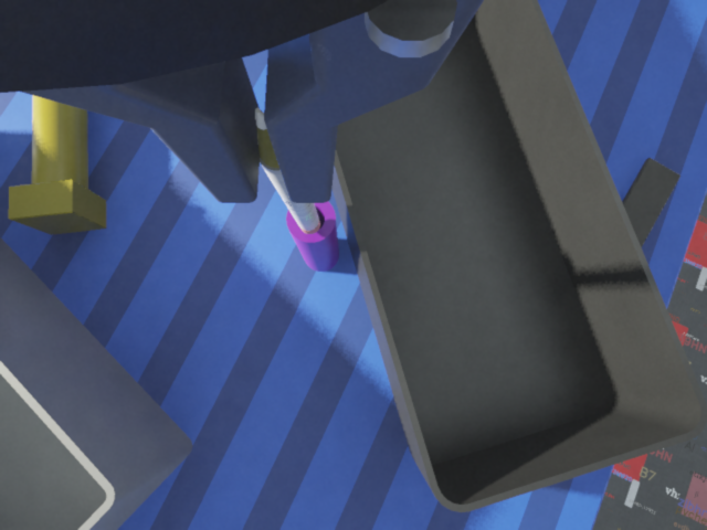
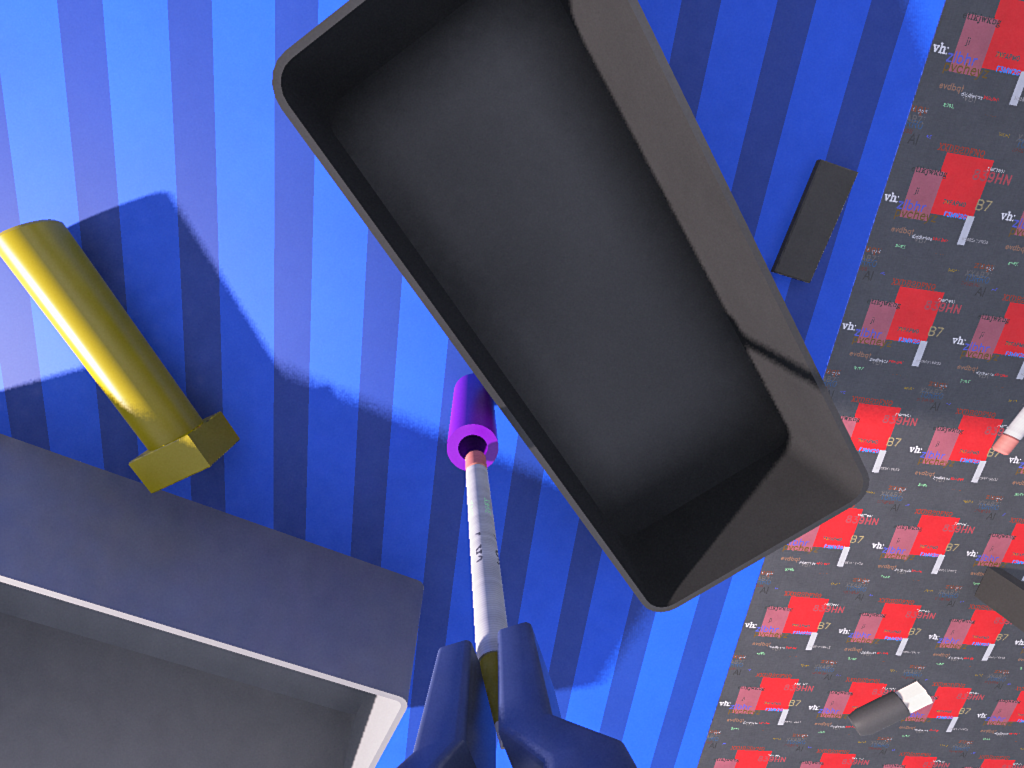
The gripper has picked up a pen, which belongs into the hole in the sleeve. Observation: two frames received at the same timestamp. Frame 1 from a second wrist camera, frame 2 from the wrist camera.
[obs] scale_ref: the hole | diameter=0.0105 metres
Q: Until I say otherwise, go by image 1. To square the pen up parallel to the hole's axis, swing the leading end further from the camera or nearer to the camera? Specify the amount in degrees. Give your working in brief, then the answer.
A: If it were straight, the pen would be seen about 17° from end-on
It's seen about 10° from end-on
Its rear end leans 17 - 10 = 7° nearer to the camera, so its leading end points further from the camera
Answer: 7° nearer
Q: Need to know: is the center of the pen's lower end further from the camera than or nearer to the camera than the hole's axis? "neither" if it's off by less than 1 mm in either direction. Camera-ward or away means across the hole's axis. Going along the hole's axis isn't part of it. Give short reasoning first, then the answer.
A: Image 1: leading end at (310, 224), hole at (311, 218)
Image 2: leading end at (475, 458), hole at (472, 448)
Let g be the gap along the axis, d the offset away from image 1's camera, and s the offset to the right in image 1
s ≈ -0.9 mm
In image 1 it looks -2.1 mm out along the axis: 0.3 g + 0.95 d + 0.01 s = -2.1
In image 2 it looks 3.4 mm out along the axis: 0.41 g - 0.73 d - 0.55 s = 3.4
Solving: g = 2.0 mm, d = -2.8 mm
Answer: nearer
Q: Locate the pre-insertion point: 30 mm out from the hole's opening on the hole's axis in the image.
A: (302, 190)
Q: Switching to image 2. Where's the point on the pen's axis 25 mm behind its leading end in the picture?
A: (479, 500)
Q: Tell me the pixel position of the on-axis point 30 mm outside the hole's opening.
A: (472, 489)
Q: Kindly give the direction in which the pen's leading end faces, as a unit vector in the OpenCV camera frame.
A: [-0.11, -0.39, 0.91]
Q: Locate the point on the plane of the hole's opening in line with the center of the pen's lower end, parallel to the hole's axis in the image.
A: (475, 455)
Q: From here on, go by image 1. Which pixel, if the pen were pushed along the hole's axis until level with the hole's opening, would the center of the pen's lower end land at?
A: (310, 226)
